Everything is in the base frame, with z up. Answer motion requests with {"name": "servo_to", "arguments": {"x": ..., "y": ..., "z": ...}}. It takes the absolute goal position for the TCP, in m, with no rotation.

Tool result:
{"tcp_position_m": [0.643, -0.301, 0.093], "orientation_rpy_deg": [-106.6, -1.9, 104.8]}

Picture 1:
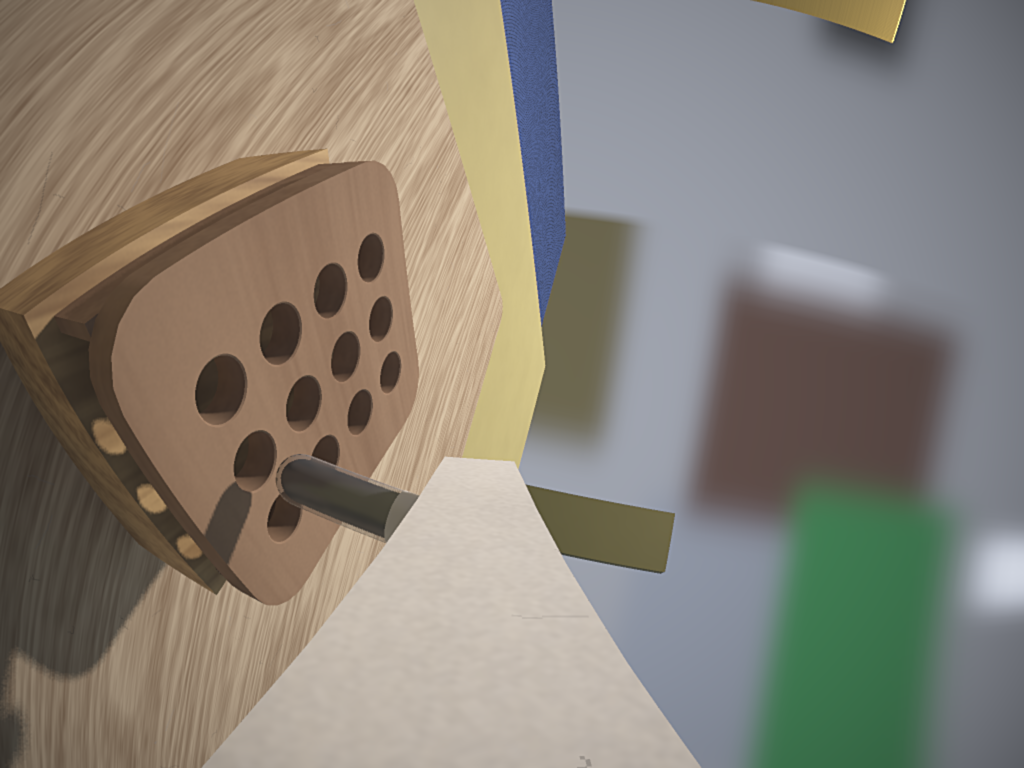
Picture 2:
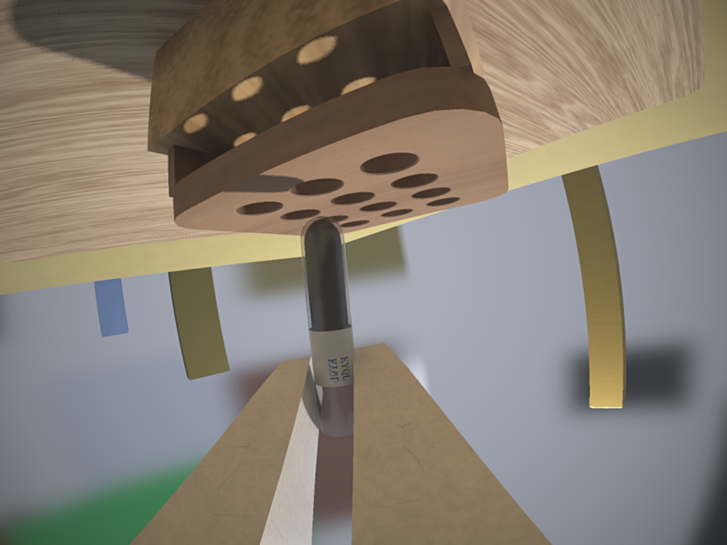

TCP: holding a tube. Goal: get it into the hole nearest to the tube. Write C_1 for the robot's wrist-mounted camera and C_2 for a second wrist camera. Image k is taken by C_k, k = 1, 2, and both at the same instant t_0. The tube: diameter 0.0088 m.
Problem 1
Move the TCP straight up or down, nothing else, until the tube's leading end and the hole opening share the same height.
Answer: {"name": "servo_to", "arguments": {"x": 0.643, "y": -0.301, "z": 0.087}}
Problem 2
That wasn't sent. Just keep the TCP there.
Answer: {"name": "servo_to", "arguments": {"x": 0.643, "y": -0.301, "z": 0.093}}
